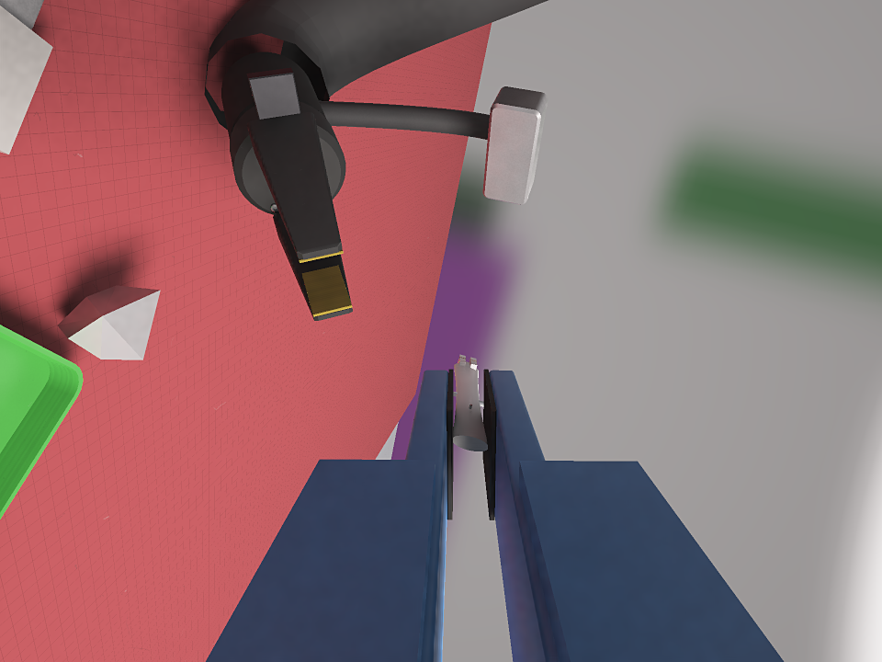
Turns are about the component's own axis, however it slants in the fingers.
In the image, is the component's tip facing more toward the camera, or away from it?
Away
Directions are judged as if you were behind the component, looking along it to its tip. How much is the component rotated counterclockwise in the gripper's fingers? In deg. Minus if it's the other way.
-15
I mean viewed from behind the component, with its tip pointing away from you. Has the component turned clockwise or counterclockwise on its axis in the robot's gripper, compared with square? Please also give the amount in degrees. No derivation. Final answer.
15° clockwise
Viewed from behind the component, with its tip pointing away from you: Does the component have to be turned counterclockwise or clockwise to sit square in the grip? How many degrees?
15° counterclockwise
